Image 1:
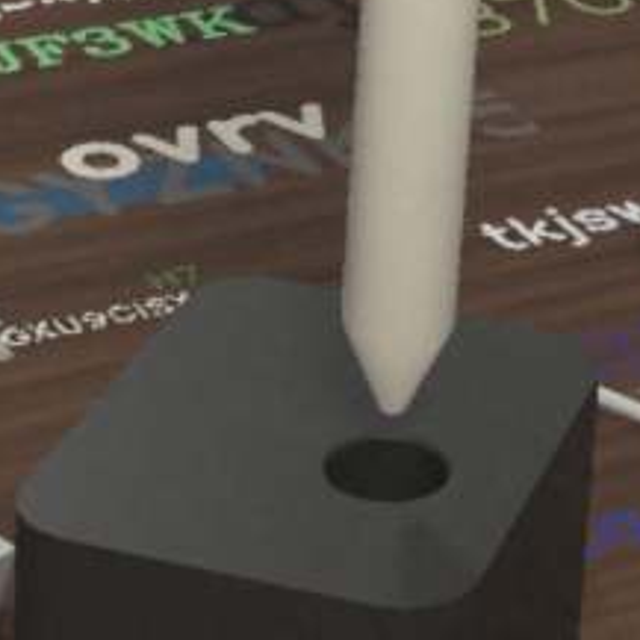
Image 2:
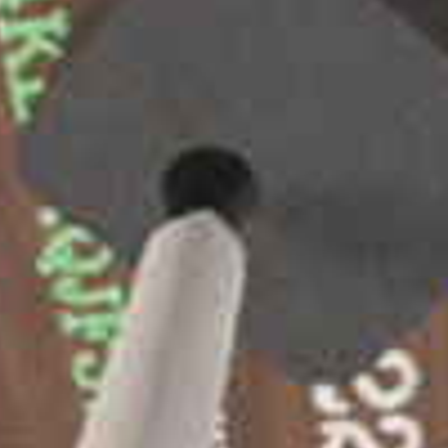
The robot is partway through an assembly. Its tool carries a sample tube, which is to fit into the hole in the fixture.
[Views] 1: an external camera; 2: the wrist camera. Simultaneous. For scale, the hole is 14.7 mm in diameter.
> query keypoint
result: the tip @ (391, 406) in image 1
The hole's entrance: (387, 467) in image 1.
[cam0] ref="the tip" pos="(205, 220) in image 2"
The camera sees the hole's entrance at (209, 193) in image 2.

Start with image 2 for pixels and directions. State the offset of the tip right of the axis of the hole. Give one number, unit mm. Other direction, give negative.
0.0

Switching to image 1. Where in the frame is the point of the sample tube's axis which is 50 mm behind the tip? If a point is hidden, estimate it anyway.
(419, 24)

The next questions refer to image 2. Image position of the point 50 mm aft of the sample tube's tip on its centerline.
(148, 440)

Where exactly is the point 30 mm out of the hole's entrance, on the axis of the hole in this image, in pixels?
(192, 302)

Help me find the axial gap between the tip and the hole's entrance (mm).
8.2 mm

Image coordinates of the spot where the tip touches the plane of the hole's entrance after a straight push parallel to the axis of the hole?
(209, 194)

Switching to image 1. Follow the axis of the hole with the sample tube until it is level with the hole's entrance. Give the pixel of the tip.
(388, 467)

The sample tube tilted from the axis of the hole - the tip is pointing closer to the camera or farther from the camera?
farther

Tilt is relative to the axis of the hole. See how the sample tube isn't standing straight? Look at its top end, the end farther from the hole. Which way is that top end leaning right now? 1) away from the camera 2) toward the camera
2
